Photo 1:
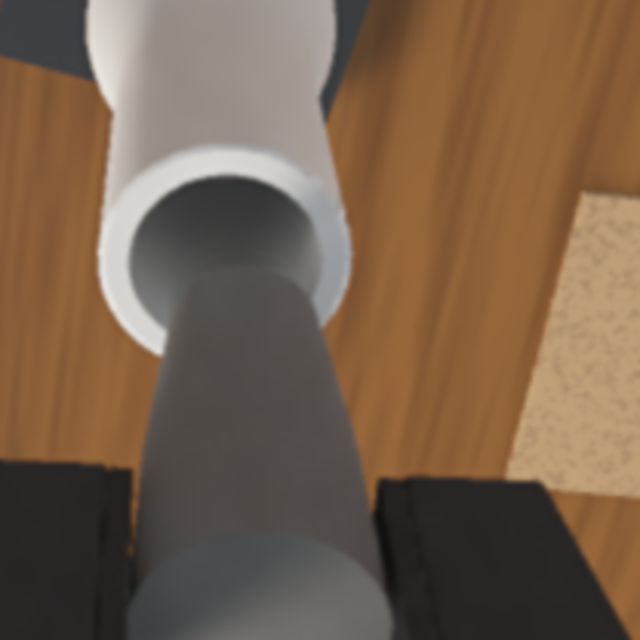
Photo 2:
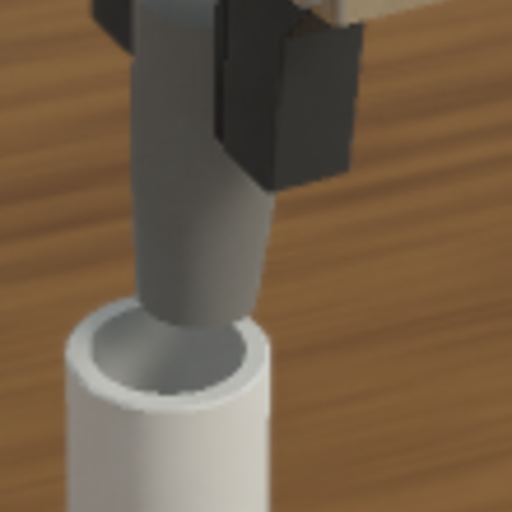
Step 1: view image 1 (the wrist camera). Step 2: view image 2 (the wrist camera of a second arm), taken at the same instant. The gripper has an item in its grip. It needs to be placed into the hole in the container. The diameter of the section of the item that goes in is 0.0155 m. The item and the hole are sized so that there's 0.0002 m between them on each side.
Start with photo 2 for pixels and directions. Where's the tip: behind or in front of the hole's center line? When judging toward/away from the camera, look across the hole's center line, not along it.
behind
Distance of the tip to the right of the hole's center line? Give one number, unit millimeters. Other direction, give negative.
3
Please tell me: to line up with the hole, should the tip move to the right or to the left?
left
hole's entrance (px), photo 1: [224, 264]
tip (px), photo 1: [243, 332]
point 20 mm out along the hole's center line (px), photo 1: [232, 390]
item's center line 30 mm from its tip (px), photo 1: [255, 580]
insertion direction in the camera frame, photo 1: [0.03, -0.51, 0.86]
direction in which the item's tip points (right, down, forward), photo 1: [0.04, -0.55, 0.84]
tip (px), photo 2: [196, 295]
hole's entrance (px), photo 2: [168, 348]
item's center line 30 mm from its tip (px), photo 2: [213, 35]
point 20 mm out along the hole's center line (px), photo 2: [169, 178]
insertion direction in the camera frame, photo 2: [0.00, 0.92, 0.39]
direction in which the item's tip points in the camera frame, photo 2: [-0.05, 0.92, 0.38]
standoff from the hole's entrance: 4 mm
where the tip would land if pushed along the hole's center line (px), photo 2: [196, 329]
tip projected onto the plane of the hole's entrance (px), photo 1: [241, 308]
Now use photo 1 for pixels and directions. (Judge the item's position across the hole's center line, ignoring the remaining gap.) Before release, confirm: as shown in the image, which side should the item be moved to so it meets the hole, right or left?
Left
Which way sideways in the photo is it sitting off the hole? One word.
right
